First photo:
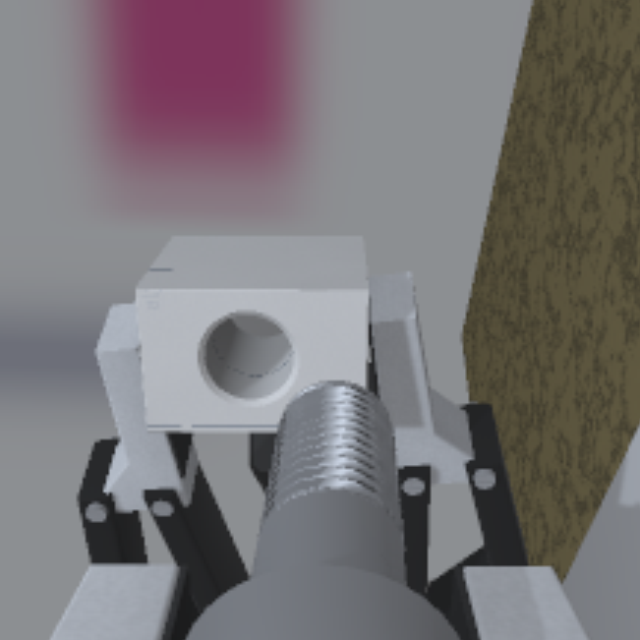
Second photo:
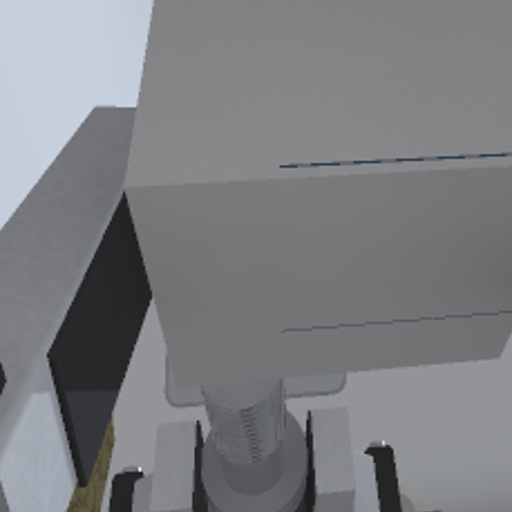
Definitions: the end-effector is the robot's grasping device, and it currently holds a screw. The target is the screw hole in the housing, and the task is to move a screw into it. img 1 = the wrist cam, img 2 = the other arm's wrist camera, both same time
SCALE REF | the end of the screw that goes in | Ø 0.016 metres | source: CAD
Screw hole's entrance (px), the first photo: (248, 360)
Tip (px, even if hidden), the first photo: (335, 431)
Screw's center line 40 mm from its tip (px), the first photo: (327, 605)
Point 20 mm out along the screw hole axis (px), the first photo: (237, 403)
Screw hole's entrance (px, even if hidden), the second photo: (339, 267)
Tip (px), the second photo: (240, 363)
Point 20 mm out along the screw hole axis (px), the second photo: (332, 331)
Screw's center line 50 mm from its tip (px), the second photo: (253, 454)
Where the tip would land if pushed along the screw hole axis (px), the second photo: (227, 243)
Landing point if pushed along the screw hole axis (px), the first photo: (336, 334)

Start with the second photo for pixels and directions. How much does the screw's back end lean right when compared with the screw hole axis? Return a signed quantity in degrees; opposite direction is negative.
+1

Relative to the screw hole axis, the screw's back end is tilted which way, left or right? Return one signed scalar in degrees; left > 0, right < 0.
-1

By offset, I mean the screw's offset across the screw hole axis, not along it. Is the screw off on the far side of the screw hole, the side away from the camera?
Yes

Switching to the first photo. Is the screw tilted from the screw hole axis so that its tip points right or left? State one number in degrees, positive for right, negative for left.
+1

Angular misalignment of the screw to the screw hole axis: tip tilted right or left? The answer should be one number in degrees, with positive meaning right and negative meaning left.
+1
